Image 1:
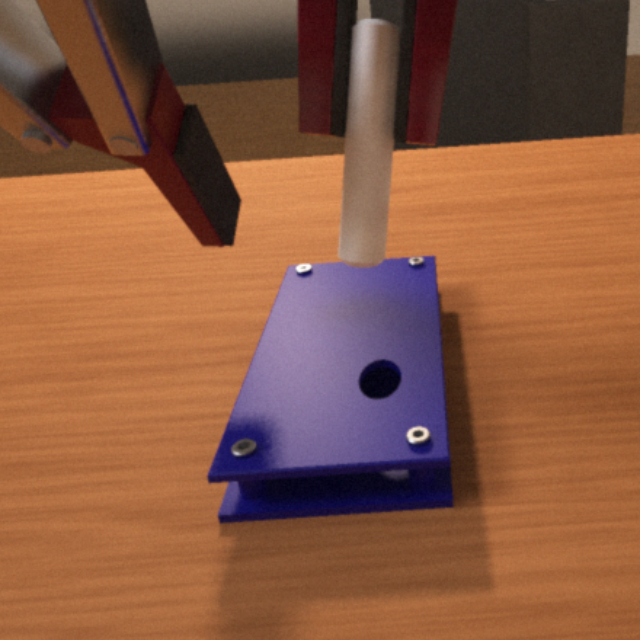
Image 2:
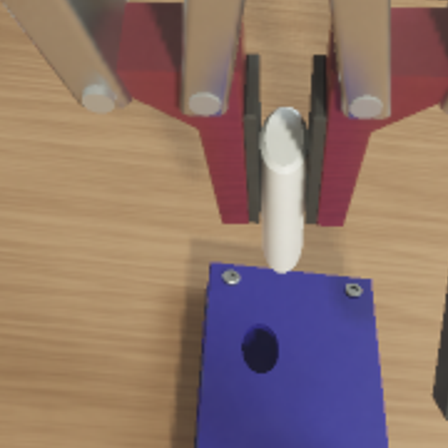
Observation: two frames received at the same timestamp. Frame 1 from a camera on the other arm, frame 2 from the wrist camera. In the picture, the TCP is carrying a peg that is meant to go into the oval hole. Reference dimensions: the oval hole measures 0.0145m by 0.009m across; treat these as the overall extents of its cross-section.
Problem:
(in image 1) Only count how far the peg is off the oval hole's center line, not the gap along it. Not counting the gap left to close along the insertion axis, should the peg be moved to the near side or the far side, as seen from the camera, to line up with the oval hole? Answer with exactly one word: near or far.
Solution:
far
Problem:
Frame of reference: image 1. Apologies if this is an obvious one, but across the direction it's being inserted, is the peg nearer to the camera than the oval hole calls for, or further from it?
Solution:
nearer
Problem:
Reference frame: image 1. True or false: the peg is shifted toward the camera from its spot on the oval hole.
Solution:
True
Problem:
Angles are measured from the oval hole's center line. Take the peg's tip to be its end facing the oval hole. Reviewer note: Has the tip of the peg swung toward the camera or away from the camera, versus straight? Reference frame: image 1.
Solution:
The tip has swung 15.0° toward the camera.
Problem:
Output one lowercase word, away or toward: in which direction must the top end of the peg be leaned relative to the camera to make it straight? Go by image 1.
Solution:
toward
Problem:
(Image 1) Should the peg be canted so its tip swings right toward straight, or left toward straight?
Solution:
Right
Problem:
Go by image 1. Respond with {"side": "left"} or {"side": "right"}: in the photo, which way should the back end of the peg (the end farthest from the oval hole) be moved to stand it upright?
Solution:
{"side": "left"}
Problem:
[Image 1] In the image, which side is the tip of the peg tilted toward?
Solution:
Left
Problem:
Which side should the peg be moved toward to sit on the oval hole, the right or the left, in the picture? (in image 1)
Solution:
right
